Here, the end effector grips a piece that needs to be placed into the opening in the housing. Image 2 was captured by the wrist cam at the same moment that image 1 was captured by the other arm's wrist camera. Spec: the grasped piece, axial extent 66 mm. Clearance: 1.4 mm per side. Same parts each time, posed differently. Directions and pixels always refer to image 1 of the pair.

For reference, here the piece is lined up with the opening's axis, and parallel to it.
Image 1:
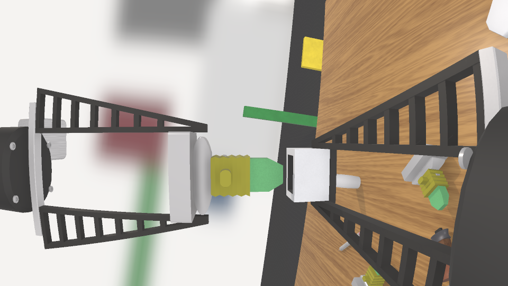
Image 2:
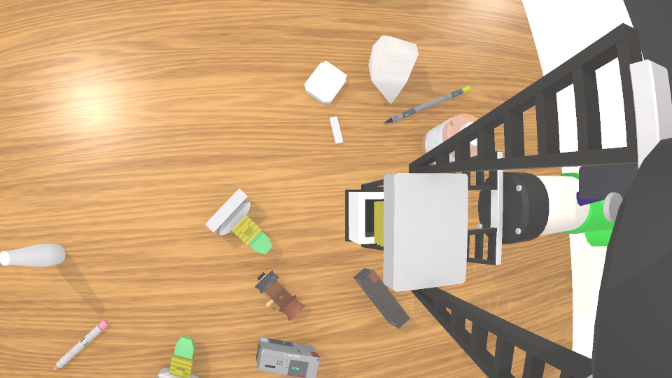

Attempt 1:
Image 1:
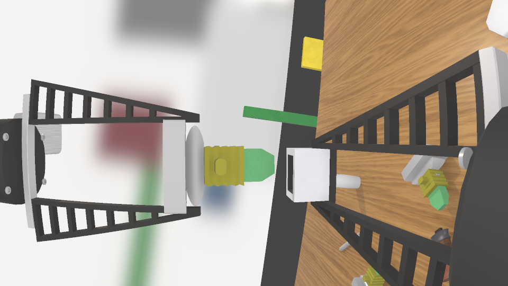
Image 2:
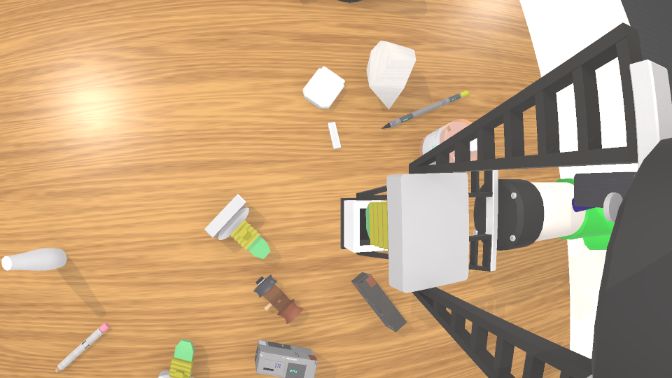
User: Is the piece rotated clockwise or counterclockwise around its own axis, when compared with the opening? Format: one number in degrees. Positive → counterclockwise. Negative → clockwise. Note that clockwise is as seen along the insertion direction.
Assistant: +1.9

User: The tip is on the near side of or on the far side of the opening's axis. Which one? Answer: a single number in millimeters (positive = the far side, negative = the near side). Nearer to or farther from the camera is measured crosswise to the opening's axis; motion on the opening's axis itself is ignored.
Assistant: +3.3

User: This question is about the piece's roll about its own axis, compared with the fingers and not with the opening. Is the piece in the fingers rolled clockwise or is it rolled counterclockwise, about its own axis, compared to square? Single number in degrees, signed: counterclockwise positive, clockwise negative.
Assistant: +1.8

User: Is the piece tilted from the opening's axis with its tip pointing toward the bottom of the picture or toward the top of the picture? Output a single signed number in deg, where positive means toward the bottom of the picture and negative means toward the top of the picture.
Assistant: -0.6
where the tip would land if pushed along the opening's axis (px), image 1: [289, 164]
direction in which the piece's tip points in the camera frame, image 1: [0.97, 0.00, 0.23]

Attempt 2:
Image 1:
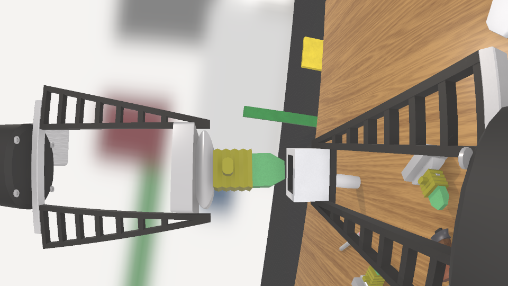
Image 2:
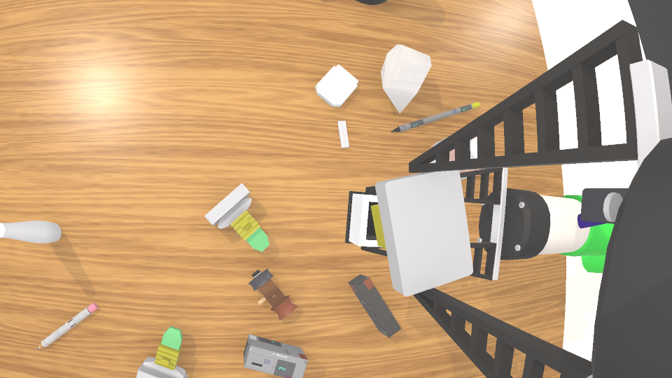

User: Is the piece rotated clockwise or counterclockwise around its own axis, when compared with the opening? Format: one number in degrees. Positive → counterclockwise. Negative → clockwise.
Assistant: +15.9

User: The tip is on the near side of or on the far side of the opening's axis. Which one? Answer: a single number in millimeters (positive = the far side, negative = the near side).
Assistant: +0.9

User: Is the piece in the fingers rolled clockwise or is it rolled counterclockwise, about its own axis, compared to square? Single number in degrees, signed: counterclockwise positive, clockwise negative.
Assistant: +10.8

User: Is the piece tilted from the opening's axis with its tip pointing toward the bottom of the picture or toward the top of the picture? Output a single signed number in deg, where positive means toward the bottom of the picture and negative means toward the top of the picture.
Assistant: 0.0
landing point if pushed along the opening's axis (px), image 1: [289, 170]
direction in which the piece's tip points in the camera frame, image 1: [0.99, 0.00, 0.10]
